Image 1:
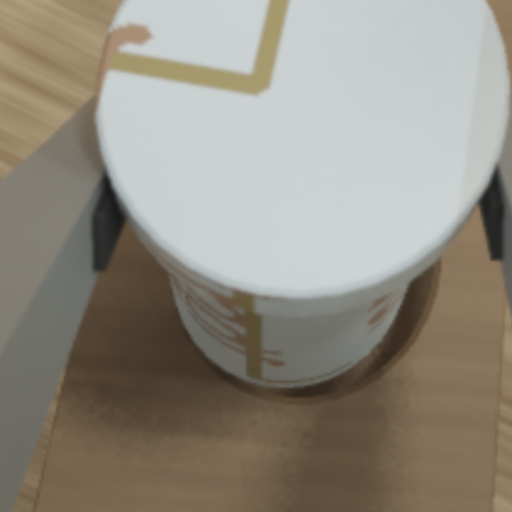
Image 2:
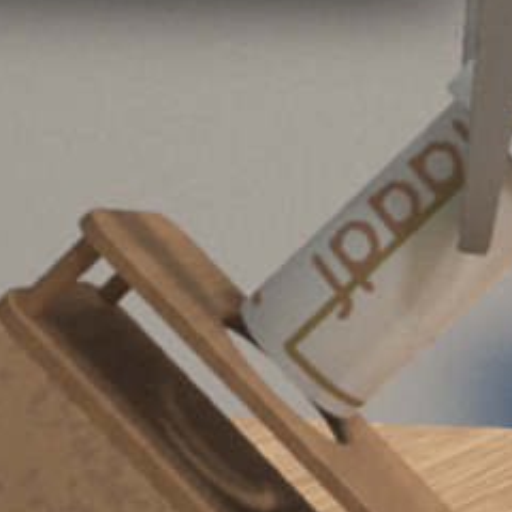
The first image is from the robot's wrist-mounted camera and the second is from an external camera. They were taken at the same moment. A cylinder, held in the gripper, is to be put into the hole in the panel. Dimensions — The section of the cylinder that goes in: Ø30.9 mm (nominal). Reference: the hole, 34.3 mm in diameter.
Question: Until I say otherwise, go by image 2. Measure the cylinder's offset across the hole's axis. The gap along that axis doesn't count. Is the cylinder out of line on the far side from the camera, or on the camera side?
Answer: On the far side from the camera, 1.8 mm.
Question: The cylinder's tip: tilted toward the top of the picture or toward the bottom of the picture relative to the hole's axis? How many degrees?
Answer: Up, 0.6°
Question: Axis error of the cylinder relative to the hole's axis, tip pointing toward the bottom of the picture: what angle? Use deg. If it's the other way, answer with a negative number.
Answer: -0.6
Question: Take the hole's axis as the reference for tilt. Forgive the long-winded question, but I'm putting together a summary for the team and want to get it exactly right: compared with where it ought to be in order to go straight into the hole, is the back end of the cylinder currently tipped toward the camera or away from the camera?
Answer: Toward
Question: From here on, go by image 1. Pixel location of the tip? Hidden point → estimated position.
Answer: (291, 258)
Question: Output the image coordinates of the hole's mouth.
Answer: (307, 255)
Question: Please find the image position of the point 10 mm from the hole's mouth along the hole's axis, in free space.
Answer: (304, 236)
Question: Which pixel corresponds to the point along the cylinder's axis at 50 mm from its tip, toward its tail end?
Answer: (302, 136)
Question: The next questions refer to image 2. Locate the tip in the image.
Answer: (297, 359)
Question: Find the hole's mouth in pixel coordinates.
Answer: (288, 377)
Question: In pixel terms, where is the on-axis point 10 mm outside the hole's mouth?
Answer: (325, 341)
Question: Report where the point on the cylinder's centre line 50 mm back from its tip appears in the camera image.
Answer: (481, 184)
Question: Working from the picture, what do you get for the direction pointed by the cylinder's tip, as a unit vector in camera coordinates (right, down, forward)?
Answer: [-0.72, 0.69, 0.07]
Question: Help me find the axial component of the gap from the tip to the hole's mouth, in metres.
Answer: 0.0034 m
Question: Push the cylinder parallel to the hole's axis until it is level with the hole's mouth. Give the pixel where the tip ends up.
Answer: (285, 371)
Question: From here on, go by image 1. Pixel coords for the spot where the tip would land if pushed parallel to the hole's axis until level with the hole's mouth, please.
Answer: (292, 264)
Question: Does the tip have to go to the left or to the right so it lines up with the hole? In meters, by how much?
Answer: Right, 0.0018 m
